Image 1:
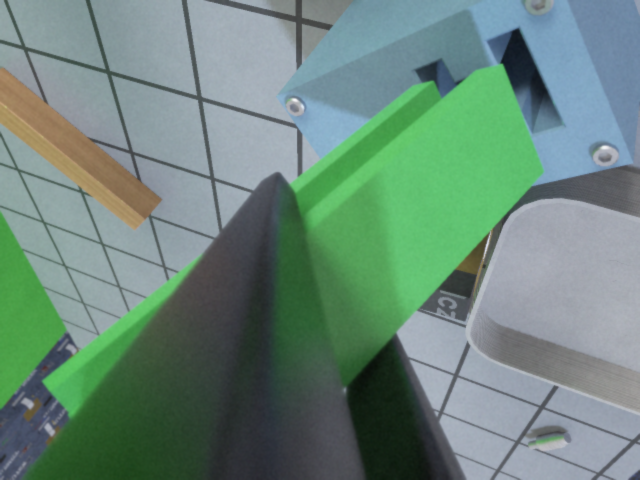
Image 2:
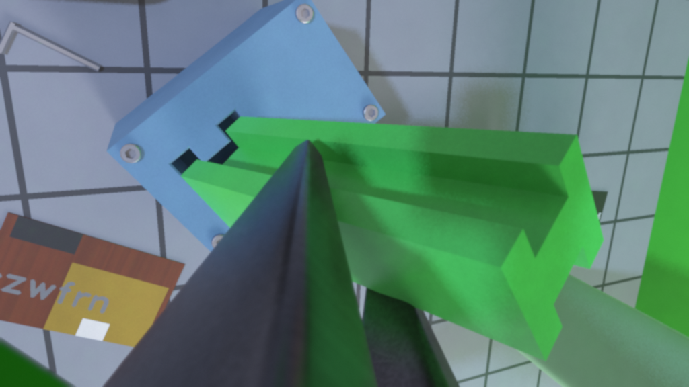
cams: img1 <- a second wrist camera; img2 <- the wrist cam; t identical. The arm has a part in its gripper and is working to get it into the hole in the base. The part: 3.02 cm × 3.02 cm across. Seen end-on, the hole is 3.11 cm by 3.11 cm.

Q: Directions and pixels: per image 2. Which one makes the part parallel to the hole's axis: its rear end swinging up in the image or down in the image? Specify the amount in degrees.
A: Down, 3.8°
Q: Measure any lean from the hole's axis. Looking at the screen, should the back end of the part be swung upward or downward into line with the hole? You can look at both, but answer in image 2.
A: downward
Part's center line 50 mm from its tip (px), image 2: (326, 196)
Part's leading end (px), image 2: (237, 175)
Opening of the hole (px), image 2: (230, 167)
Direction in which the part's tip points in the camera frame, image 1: [0.67, -0.59, 0.44]
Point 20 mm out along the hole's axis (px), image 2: (240, 179)
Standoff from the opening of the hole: 14.0 mm
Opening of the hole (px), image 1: (487, 98)
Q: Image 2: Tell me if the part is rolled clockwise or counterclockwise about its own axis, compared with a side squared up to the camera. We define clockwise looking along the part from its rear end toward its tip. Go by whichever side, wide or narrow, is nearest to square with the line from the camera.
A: Clockwise
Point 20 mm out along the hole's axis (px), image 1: (470, 140)
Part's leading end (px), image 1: (475, 126)
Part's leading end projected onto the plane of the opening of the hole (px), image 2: (230, 167)
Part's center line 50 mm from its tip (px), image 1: (354, 238)
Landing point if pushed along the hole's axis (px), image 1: (487, 98)
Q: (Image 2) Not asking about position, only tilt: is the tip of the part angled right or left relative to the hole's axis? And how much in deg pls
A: Left, 19.4°
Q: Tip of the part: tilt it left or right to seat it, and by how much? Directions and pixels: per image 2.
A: Right by 19.4°
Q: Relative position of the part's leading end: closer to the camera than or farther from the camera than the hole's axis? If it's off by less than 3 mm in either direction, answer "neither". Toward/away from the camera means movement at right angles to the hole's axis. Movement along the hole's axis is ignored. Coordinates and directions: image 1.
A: neither
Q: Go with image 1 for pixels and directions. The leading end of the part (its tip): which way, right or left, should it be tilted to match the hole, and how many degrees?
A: Left, 18.8°
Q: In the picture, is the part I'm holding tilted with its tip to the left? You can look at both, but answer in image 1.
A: No
